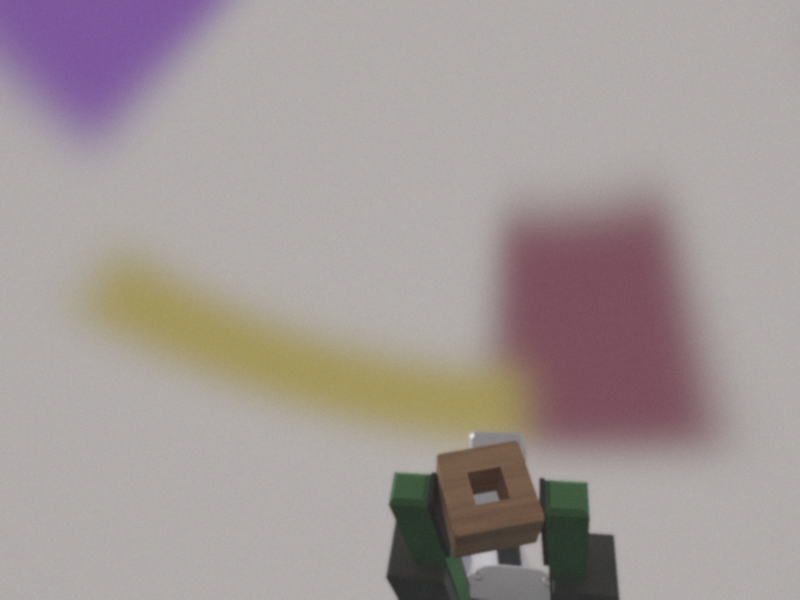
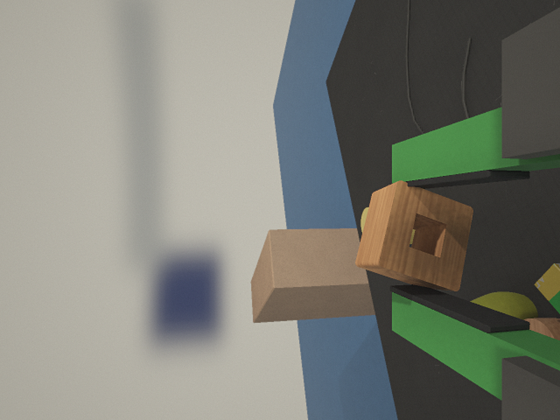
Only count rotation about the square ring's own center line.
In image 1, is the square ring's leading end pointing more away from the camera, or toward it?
toward

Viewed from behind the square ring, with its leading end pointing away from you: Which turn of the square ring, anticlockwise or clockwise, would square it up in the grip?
anticlockwise
